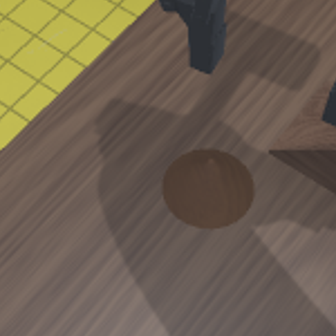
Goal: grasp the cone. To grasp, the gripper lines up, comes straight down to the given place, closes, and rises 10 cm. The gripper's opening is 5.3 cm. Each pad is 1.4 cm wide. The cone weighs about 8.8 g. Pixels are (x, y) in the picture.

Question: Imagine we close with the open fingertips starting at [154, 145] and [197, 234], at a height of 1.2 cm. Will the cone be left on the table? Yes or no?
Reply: Yes
